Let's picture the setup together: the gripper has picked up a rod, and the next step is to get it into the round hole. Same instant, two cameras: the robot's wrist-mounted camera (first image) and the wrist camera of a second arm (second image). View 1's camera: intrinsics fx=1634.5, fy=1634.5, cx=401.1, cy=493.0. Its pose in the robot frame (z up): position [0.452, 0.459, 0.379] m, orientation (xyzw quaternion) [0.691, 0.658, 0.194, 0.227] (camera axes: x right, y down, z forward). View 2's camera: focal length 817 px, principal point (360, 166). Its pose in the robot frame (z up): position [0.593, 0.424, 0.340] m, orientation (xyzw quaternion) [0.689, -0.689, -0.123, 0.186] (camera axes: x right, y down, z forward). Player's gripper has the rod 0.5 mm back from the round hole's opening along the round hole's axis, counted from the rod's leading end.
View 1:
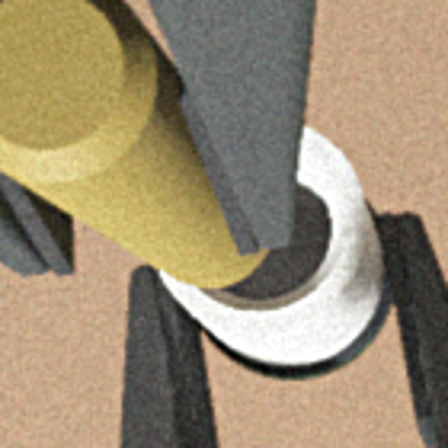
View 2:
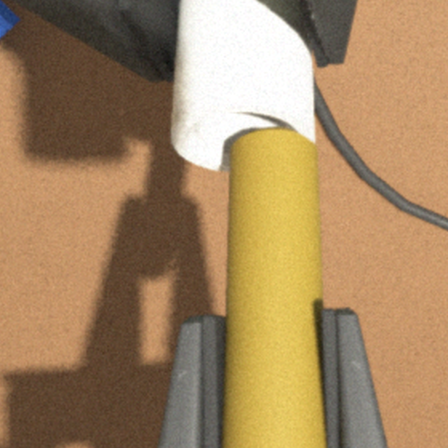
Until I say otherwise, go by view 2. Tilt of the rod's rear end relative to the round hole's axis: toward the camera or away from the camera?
toward

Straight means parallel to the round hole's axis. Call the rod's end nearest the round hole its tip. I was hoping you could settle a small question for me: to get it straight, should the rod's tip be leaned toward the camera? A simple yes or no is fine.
Yes

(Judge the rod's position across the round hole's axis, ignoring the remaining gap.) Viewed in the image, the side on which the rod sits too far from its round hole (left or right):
Right
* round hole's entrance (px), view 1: (258, 225)
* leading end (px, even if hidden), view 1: (211, 223)
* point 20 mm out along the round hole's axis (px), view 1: (230, 184)
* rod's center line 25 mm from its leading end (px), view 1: (169, 184)
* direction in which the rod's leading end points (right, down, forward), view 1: [0.05, -0.01, 1.00]
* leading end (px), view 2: (274, 144)
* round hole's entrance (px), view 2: (243, 141)
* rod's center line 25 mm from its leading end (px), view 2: (274, 271)
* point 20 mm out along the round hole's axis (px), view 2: (242, 244)
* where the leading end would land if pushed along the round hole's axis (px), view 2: (274, 141)
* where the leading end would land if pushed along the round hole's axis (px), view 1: (211, 223)
